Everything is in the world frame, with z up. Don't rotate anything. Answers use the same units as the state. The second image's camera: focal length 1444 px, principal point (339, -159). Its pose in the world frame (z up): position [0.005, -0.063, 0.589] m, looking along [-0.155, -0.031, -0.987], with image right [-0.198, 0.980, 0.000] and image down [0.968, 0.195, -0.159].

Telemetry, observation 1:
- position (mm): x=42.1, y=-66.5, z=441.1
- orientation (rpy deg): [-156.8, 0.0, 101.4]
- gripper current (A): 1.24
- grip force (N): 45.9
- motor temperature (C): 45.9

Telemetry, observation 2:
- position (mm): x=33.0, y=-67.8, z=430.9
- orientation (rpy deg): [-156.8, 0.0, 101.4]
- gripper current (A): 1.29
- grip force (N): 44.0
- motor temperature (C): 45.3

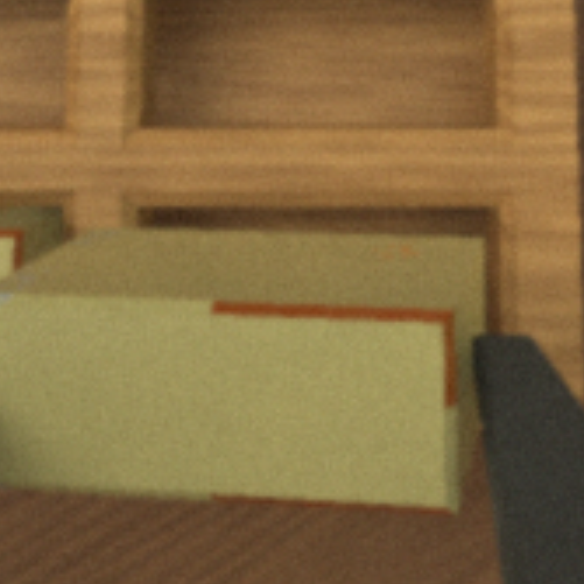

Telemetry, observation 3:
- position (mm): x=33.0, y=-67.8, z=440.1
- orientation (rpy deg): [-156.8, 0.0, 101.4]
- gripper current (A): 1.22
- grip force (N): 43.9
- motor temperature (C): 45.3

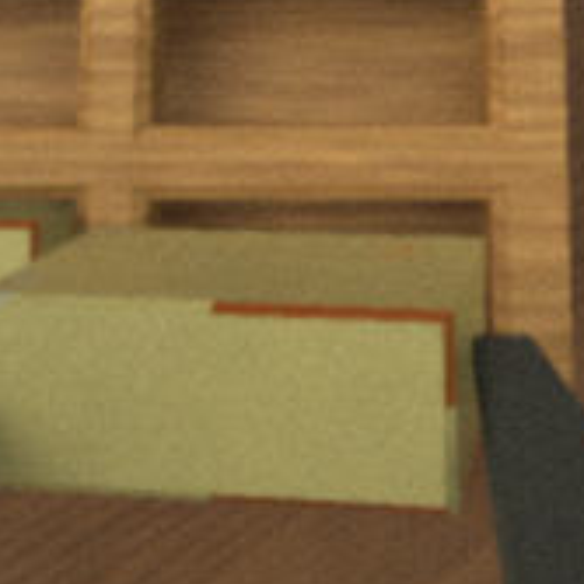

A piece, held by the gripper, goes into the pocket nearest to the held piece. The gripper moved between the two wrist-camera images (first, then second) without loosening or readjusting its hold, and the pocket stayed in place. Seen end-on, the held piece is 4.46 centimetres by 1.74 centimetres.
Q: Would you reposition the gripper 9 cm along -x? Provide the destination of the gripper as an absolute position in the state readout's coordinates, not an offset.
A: x=-57.0, y=-67.8, z=440.1
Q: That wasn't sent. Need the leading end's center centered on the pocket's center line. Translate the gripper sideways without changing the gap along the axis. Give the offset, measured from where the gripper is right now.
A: x=-0.4, y=3.2, z=0.0
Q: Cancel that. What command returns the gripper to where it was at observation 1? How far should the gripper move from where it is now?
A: x=9.1, y=1.3, z=1.0
